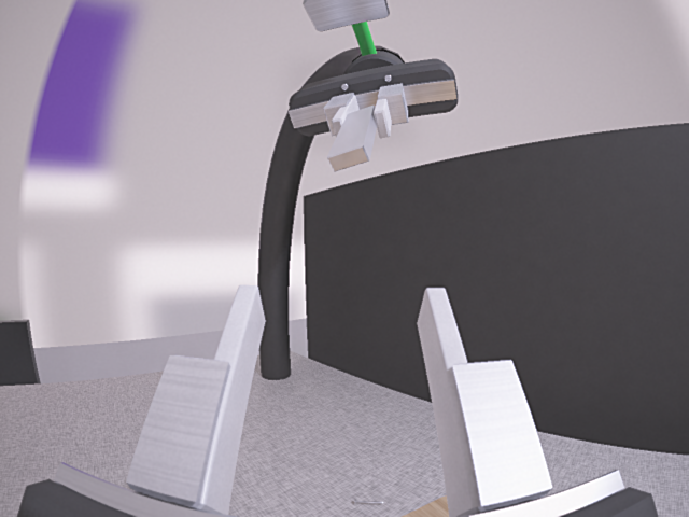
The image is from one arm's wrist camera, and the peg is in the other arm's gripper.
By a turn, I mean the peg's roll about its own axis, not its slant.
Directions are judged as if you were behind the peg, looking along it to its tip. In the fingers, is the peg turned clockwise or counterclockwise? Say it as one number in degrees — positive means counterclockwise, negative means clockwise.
-8

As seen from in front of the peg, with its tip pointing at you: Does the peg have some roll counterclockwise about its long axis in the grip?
Yes

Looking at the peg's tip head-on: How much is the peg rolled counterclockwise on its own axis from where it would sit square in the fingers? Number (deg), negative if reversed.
8

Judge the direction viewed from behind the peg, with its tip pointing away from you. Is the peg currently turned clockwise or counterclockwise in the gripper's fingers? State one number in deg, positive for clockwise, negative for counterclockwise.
8
